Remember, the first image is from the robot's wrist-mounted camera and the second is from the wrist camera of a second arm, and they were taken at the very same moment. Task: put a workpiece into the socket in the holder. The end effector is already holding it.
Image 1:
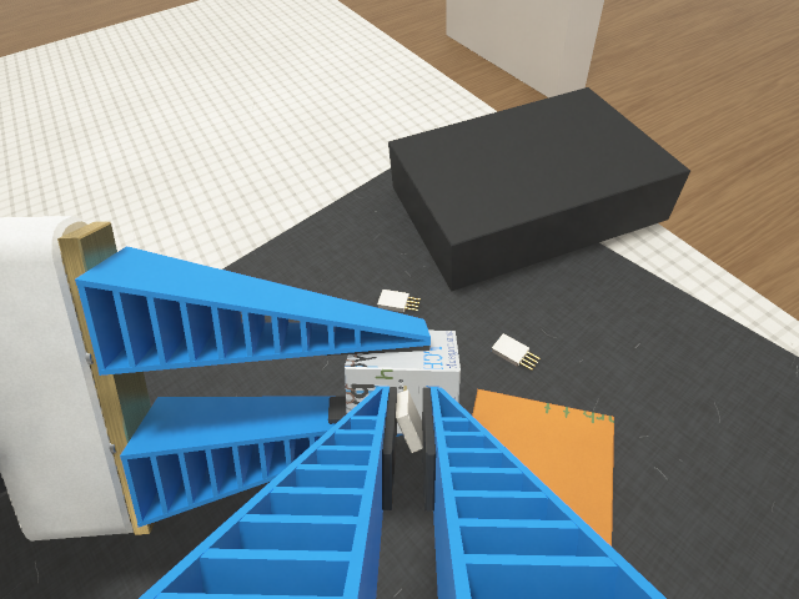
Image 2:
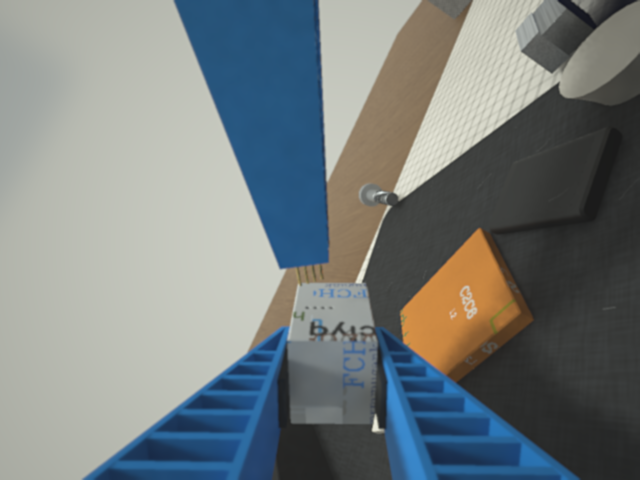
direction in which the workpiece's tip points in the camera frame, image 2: [0.15, 0.94, 0.31]
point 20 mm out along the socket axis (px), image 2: (318, 249)
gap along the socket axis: 7.5 mm
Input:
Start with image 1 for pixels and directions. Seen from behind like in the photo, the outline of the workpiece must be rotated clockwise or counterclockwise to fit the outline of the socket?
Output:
clockwise
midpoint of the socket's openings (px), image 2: (319, 307)
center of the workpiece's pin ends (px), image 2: (311, 282)
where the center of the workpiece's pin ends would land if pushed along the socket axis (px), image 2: (311, 302)
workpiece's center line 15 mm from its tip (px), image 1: (409, 419)
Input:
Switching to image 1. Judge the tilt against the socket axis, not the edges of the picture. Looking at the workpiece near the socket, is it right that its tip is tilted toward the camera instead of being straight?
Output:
No
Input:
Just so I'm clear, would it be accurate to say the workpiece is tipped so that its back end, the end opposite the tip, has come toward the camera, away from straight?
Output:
Yes
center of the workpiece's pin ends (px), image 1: (410, 397)
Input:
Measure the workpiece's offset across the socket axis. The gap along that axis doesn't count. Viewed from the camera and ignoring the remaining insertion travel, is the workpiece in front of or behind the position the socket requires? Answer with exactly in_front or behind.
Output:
in_front
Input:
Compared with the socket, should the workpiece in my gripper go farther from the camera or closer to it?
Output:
It should go farther from the camera.
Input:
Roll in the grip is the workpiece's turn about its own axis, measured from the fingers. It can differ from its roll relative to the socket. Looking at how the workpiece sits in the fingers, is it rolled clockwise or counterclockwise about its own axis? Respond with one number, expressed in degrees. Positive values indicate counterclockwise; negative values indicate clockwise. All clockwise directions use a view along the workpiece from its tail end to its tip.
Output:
23
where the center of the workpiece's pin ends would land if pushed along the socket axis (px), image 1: (410, 384)
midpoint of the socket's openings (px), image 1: (400, 391)
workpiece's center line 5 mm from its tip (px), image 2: (309, 268)
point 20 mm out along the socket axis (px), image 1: (397, 428)
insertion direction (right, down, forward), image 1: [0.04, -0.37, 0.93]
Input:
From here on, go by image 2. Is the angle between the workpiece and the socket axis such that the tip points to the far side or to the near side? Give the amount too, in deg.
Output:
2 deg to the near side
